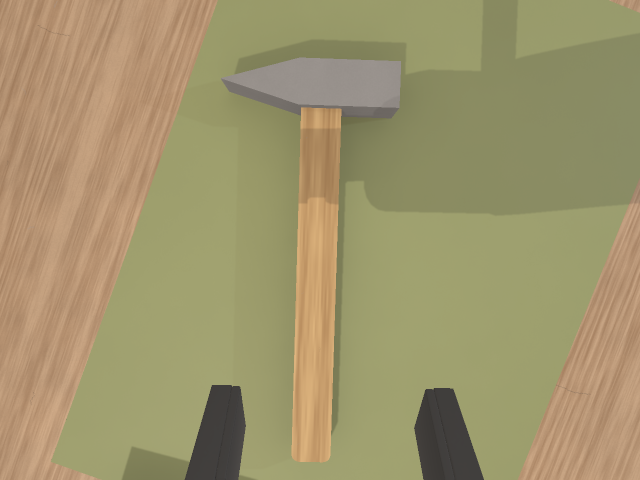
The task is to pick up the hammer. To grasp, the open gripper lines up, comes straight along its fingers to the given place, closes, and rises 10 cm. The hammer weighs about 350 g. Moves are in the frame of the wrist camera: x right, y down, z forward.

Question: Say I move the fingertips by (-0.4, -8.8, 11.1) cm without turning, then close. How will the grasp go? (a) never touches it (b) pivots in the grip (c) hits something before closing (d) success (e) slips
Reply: d

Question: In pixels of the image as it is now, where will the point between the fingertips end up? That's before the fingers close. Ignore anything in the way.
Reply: (319, 167)

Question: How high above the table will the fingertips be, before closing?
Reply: 1.0 cm
